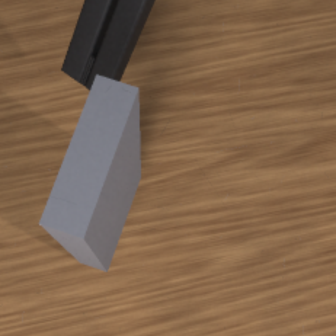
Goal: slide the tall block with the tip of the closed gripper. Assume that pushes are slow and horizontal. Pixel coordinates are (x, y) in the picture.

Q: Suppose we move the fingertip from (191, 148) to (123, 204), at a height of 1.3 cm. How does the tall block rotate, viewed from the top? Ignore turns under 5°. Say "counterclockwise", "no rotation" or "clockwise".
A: counterclockwise
